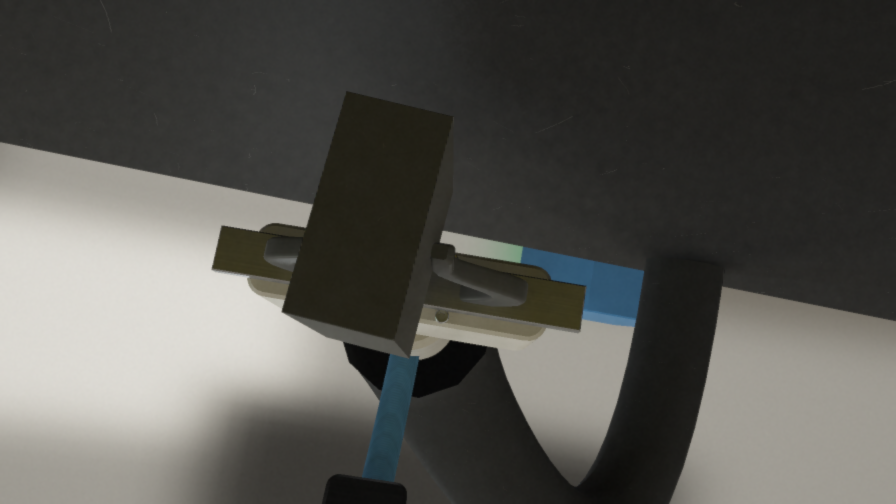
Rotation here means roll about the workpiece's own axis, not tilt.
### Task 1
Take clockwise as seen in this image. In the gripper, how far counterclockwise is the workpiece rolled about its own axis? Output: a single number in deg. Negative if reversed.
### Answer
-5
